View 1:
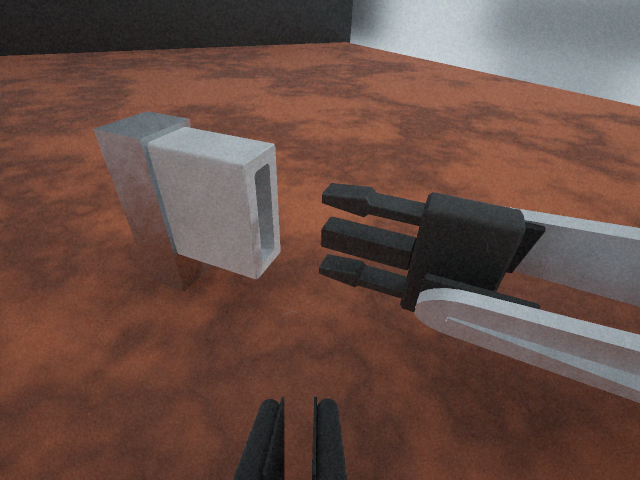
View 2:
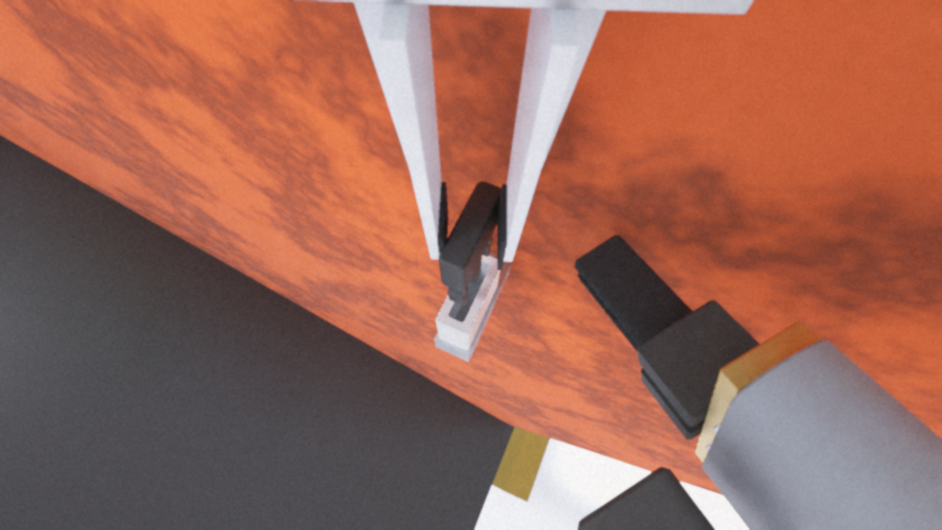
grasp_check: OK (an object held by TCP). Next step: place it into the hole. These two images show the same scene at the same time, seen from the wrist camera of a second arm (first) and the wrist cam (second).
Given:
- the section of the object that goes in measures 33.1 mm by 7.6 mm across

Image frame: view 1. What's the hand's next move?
It's lined up and straight, so slide it straight in.

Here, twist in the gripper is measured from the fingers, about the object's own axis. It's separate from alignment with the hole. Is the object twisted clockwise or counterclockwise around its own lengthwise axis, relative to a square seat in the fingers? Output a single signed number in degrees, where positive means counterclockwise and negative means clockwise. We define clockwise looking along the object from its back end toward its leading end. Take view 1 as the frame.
-23
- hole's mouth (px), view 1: (265, 216)
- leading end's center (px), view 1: (325, 230)
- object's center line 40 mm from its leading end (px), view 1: (460, 266)
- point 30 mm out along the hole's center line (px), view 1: (352, 239)
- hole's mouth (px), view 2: (469, 289)
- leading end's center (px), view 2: (470, 274)
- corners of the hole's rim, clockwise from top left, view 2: (475, 258), (491, 264), (463, 323), (447, 316)
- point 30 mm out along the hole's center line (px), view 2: (470, 266)
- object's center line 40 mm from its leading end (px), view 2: (471, 234)
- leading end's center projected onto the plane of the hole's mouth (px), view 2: (469, 290)
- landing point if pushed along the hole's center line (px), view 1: (265, 215)
